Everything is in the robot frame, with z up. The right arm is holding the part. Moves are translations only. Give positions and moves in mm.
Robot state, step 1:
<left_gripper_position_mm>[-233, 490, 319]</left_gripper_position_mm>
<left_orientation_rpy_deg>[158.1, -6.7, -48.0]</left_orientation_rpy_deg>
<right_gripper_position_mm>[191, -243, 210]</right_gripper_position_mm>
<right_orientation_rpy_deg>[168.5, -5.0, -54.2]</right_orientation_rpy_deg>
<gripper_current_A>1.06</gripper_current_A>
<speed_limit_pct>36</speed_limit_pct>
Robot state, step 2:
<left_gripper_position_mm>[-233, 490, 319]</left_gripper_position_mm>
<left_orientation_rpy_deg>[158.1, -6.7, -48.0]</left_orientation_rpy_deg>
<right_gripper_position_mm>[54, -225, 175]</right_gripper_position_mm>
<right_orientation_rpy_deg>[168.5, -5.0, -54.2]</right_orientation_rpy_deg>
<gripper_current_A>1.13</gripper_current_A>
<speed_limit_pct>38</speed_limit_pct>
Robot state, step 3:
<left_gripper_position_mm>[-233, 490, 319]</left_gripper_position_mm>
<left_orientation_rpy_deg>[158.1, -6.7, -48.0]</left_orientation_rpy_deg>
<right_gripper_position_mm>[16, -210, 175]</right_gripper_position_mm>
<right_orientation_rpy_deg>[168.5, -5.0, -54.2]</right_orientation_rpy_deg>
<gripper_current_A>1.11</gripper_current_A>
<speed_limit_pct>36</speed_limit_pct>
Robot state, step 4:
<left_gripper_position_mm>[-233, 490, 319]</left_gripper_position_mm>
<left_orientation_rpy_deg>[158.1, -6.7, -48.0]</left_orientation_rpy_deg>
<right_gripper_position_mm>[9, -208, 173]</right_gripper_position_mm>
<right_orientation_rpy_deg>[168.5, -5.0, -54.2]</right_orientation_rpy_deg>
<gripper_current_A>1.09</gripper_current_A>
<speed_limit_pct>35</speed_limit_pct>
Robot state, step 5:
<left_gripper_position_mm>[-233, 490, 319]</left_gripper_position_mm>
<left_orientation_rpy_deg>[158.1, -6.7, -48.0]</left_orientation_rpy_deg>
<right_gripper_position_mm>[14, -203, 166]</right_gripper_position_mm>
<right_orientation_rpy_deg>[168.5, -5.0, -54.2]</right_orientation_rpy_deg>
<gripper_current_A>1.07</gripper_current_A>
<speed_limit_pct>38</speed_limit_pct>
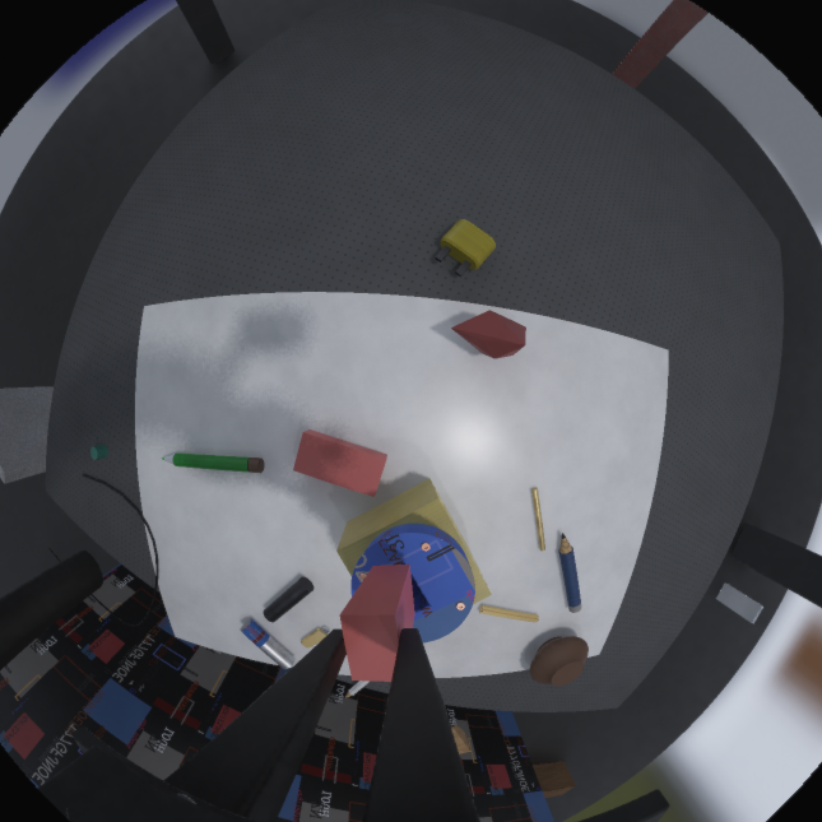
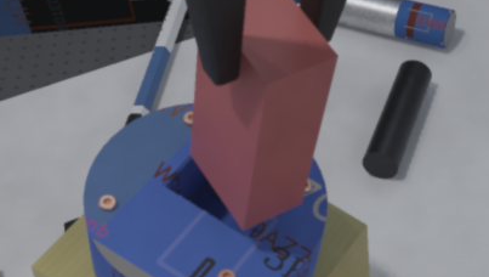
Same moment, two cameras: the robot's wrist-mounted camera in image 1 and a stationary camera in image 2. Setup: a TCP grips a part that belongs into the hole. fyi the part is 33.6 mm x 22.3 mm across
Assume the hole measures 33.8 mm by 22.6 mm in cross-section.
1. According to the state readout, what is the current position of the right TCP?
[14, -203, 166]
